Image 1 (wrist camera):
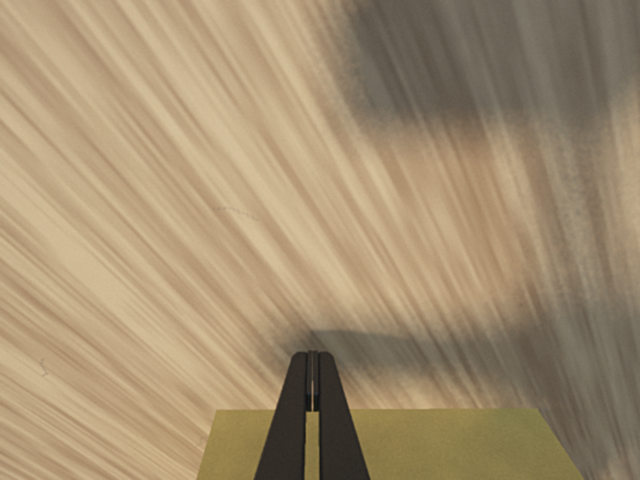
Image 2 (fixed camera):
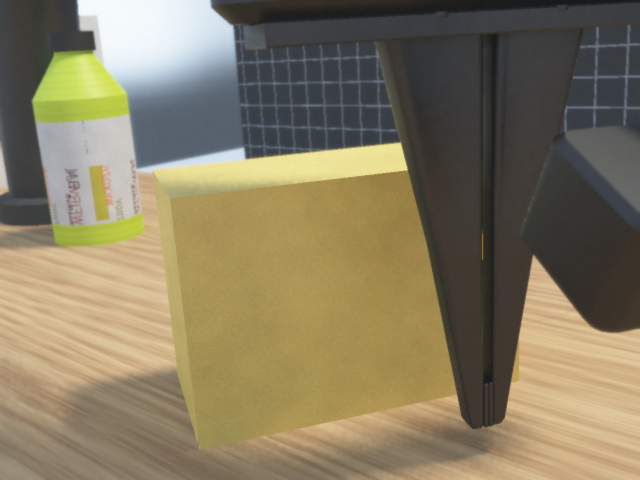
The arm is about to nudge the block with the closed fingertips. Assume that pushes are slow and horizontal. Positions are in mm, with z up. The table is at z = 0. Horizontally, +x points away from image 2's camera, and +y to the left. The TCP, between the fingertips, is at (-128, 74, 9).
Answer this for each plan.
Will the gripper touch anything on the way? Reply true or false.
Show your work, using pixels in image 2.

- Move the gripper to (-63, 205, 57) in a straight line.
Path of the gripper's tip: (483, 421) to (97, 243)
Height above the table: 9 mm to 57 mm
After 48 mm, a finger hits the block at (319, 180).
Answer: true
